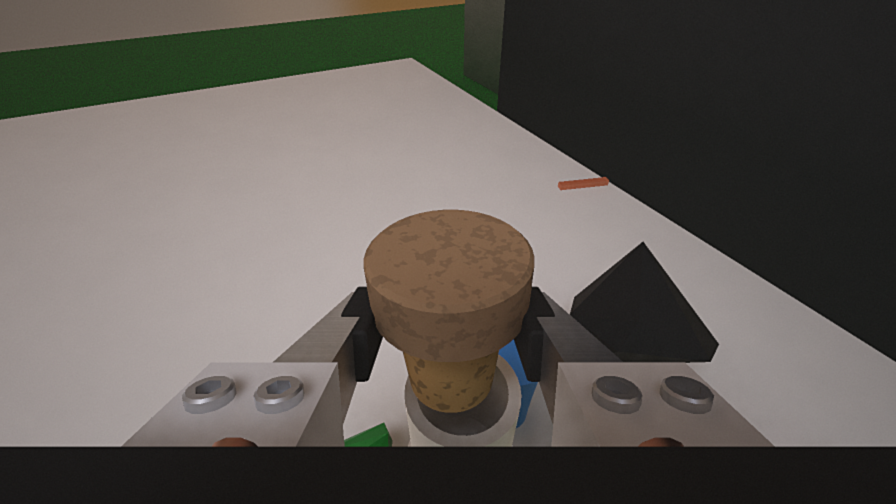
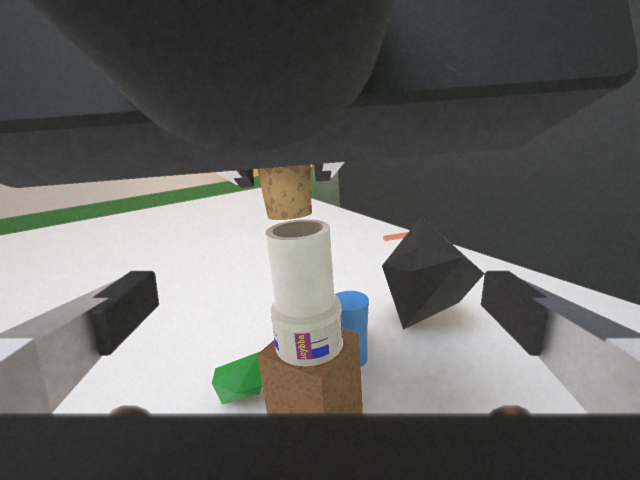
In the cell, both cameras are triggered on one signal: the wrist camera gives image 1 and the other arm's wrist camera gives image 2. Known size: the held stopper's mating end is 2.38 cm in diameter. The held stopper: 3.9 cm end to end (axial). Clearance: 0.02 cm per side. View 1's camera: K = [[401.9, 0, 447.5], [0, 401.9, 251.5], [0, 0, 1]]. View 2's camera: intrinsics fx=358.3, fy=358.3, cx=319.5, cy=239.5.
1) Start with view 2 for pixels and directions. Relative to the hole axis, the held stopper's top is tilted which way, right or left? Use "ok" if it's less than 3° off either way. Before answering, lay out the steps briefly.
Tip at [289, 215]
20 mm back along its center line: [284, 172]
If it were straight, that would be at [285, 172]
The difference has a component of 0.4 px left
At about 2.22 px/mm, that's 0.4 / 2.22 = 0.2 mm
Its top leans asin(0.2 / 20) = 1° that way, so its tip points right
So: ok
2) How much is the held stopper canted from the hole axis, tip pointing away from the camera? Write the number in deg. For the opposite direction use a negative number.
-5
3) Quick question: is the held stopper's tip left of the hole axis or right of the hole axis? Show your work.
Tip at [289, 215], hole at [297, 228]
Gap along the axis ≈ 7.1 mm
Pushed straight in, it lands at [291, 229]
Its miss has a component of 6.2 px left
Scale that way ≈ 2.1 px/mm
Offset = 6.2 / 2.1 = 3.0 mm
So: Left
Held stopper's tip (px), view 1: [451, 375]
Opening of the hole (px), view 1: [462, 390]
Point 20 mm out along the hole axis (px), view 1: [464, 343]
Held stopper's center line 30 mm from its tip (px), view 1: [449, 284]
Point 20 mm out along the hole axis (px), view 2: [293, 187]
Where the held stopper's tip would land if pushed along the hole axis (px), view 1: [451, 390]
